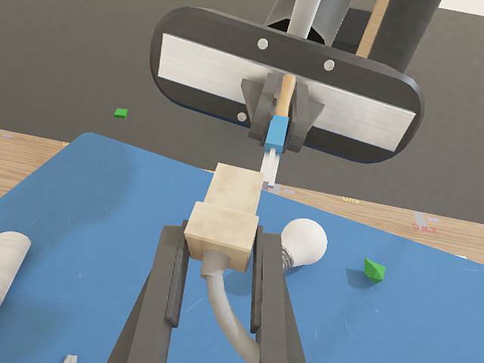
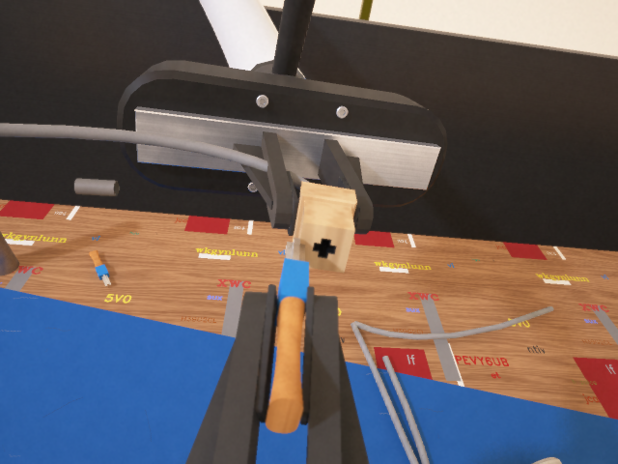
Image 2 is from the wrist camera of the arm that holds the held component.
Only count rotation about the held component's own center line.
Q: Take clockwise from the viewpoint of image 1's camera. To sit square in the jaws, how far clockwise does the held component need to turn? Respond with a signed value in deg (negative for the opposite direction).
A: +9
